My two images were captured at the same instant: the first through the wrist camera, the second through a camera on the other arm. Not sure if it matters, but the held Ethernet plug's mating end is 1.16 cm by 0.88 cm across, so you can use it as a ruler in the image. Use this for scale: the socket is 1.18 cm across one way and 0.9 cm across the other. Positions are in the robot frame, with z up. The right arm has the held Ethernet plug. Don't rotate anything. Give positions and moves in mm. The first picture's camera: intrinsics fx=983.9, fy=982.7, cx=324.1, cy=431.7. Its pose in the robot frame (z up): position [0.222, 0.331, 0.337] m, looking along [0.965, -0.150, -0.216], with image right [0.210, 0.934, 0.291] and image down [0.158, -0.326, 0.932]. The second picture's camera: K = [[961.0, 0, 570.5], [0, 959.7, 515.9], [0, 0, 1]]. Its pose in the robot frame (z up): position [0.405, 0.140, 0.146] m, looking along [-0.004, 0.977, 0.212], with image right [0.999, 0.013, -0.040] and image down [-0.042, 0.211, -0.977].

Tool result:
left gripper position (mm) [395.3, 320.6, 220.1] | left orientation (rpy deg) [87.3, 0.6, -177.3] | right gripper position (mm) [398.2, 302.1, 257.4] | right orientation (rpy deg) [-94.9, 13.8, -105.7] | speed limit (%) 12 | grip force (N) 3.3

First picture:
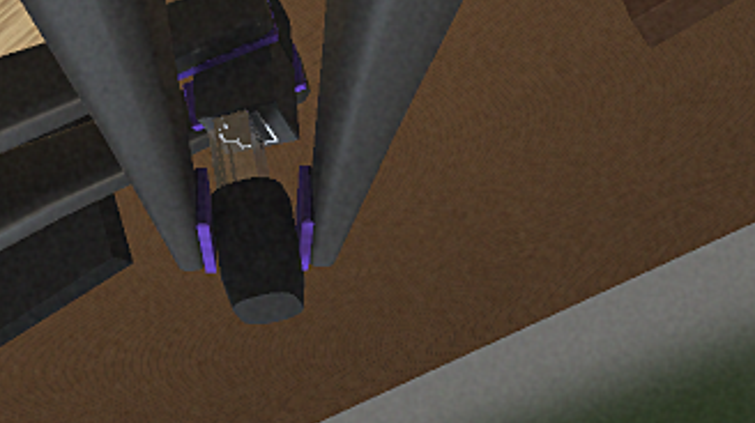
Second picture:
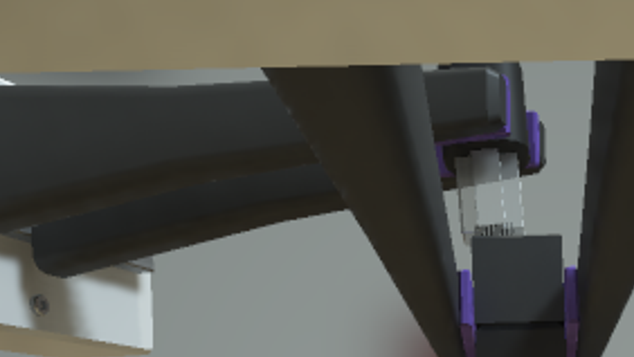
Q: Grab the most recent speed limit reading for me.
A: 12%
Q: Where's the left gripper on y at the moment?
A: 320.6 mm
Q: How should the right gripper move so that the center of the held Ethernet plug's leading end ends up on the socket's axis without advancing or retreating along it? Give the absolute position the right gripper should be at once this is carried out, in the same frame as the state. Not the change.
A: [402.4, 303.1, 257.6]
